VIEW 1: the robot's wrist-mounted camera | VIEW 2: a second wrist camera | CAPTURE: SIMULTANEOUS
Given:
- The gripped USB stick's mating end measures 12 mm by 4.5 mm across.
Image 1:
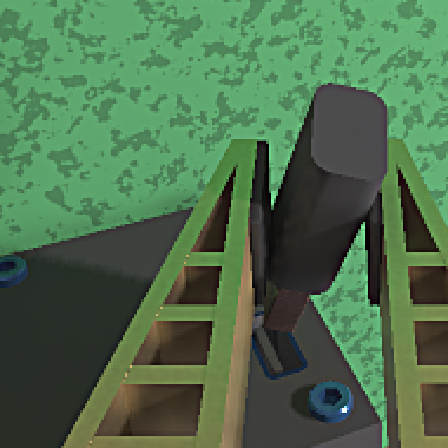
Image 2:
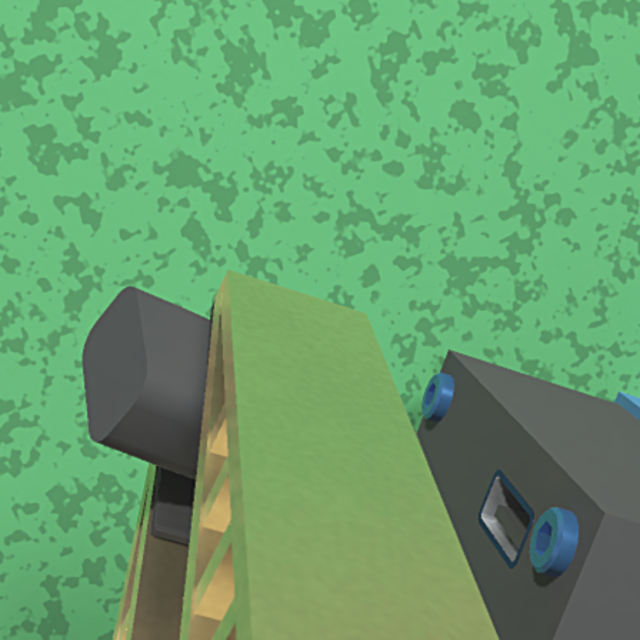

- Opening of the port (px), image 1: [273, 342]
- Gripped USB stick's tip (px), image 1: [280, 295]
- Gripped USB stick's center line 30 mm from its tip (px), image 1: [335, 164]
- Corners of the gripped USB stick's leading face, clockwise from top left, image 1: [268, 258], [297, 263], [292, 333], [261, 328]
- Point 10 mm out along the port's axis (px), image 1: [269, 293]
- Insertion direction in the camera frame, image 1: [0.02, 0.85, 0.53]
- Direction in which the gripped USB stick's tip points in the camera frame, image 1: [-0.26, 0.67, 0.70]
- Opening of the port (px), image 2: [504, 517]
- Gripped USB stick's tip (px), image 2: [417, 484]
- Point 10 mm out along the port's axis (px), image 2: [416, 490]
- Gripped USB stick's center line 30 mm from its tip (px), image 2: [175, 386]
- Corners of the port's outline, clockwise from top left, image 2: [497, 474], [531, 518], [513, 563], [480, 516]
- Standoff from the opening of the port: 10.7 mm
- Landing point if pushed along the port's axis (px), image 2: [512, 513]
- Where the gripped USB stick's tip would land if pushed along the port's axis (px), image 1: [283, 347]
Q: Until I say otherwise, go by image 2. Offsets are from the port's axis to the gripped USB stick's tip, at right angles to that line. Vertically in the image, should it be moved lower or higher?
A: Lower
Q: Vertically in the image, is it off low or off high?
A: High
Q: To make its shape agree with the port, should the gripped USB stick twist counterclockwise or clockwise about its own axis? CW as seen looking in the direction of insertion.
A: Counterclockwise
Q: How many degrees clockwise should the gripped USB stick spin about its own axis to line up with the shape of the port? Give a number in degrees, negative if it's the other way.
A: -23
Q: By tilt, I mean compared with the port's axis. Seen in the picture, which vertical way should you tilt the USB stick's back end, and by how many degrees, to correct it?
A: Down, 4°
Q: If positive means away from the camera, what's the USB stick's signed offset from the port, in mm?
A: -1.8 mm
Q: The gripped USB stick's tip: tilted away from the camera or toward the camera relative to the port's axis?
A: Away
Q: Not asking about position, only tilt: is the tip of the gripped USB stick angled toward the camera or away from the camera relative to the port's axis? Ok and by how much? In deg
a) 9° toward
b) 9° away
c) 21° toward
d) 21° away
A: d
